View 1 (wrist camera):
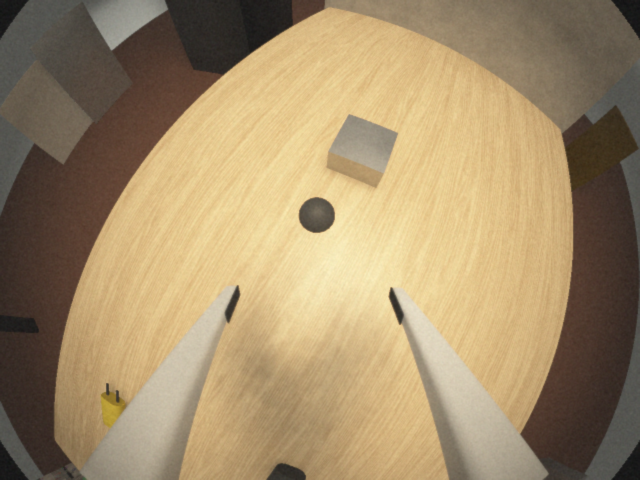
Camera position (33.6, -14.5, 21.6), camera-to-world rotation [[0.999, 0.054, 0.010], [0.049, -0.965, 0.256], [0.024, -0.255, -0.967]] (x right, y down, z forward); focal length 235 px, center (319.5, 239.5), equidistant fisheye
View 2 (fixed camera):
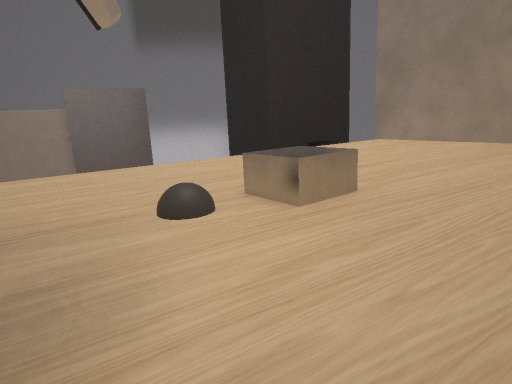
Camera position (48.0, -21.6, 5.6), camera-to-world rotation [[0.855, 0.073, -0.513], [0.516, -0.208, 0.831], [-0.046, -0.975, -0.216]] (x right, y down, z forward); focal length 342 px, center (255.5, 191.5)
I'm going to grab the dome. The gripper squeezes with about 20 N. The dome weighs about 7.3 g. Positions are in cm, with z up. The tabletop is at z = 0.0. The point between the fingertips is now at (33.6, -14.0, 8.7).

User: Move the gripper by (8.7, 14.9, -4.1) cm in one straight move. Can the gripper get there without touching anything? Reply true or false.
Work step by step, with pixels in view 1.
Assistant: Path of the gripper's tip: (314, 292) to (411, 138)
Height above the table: 8.7 cm to 4.5 cm
Nothing is in the way.
Answer: true

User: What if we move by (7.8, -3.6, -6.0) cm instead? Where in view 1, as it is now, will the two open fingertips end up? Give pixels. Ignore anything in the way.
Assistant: (356, 342) and (447, 333)

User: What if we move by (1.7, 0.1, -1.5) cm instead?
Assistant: (274, 292) and (407, 291)

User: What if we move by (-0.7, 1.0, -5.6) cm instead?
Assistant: (254, 280) and (359, 282)

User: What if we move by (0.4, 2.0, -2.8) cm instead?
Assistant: (260, 263) and (382, 264)

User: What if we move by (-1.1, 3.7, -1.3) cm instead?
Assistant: (236, 232) and (365, 234)

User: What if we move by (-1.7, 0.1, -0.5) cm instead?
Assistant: (215, 285) and (357, 289)

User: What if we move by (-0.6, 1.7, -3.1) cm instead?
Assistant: (247, 267) and (367, 269)
